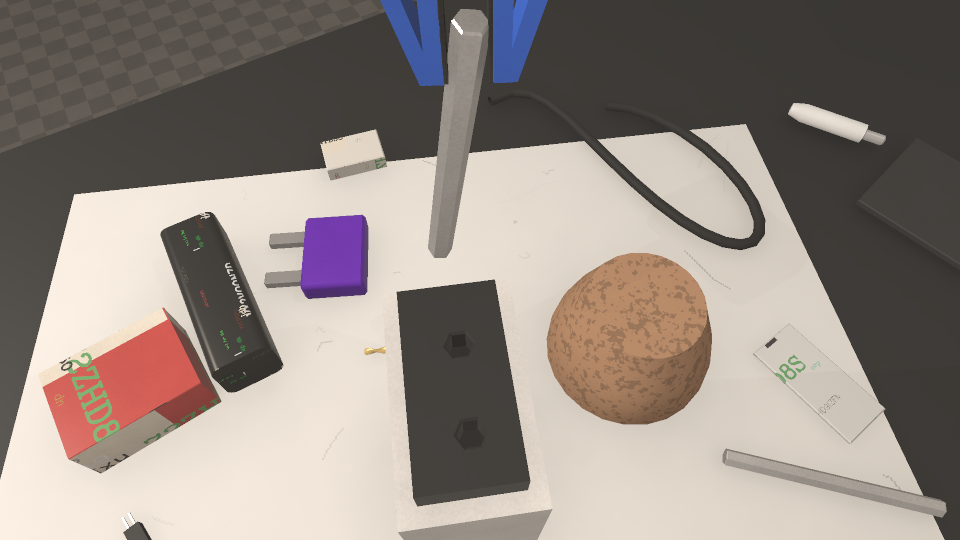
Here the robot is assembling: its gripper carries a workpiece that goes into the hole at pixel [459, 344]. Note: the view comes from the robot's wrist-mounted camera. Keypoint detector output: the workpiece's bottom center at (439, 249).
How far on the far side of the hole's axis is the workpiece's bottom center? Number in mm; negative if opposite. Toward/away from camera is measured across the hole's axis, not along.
+30

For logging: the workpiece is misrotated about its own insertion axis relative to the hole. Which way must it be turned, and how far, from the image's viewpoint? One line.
counterclockwise 6 degrees

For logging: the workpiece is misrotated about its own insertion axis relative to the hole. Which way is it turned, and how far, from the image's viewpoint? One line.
clockwise 6 degrees

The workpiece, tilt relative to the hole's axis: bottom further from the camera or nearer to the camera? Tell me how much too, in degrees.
Further, 6 degrees

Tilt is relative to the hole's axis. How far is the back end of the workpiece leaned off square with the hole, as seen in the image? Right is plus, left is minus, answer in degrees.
7°

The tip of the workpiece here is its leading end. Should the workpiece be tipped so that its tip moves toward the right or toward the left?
Its tip should move toward the right.
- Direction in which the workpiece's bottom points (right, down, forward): [-0.12, 0.43, 0.90]

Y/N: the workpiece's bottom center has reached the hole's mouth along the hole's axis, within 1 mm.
Yes
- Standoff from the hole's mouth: 1 mm
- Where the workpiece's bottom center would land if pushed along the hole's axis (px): (439, 250)
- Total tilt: 9 degrees
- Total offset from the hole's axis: 30 mm
